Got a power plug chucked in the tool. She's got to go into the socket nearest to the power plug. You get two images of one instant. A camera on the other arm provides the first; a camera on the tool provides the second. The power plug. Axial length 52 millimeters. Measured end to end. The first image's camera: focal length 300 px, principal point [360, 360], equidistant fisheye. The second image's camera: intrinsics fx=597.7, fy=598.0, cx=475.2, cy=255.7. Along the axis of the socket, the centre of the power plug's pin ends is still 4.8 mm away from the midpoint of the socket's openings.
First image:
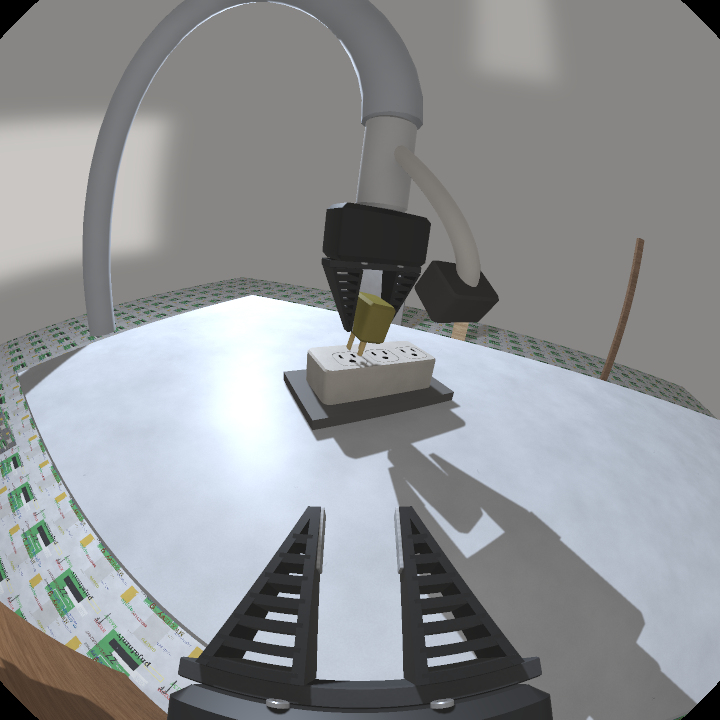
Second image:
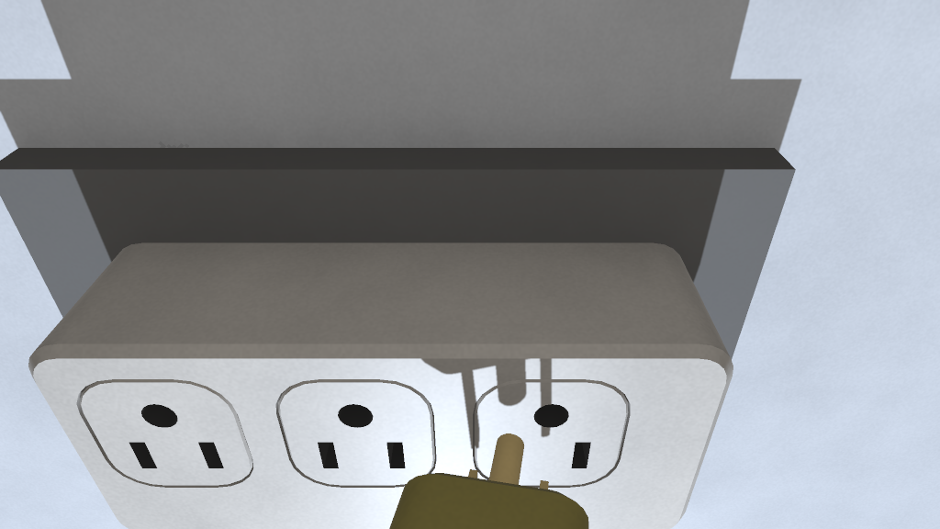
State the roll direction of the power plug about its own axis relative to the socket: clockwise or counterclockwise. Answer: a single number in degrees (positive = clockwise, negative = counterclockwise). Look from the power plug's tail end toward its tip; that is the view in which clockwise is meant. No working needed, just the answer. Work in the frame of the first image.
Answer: 0

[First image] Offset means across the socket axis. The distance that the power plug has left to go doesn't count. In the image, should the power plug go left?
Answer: Yes

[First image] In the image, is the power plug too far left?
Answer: No

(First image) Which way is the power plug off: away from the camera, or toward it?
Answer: away

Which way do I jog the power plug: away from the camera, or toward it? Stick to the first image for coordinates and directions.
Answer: toward

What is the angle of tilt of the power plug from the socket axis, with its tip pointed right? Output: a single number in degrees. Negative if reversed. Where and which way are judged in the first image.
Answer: -12

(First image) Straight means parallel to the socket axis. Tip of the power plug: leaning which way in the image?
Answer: Left

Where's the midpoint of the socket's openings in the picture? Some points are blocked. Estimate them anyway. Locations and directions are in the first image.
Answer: [349, 358]

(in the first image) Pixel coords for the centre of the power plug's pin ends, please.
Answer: [356, 352]

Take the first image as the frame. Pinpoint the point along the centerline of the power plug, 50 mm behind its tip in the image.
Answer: [375, 300]

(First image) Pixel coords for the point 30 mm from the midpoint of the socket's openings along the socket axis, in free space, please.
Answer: [353, 326]

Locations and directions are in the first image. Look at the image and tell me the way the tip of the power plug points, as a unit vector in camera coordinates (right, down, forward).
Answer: [-0.32, 0.87, 0.38]

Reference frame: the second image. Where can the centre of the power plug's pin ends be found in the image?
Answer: [509, 465]

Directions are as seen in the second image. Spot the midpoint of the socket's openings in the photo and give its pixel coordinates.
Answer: [549, 437]

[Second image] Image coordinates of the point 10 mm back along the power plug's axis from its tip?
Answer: [501, 513]

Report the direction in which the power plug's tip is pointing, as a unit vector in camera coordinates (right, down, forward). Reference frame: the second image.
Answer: [0.18, -0.47, 0.86]

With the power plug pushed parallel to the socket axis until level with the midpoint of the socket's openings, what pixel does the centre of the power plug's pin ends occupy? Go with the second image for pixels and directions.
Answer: [508, 443]

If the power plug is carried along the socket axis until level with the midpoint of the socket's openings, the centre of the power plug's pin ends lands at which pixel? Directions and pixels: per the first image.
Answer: [355, 357]

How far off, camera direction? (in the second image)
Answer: 0.9 mm too far from the camera.

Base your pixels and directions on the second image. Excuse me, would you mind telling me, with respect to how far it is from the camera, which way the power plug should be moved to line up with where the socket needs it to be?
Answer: Nearer the camera
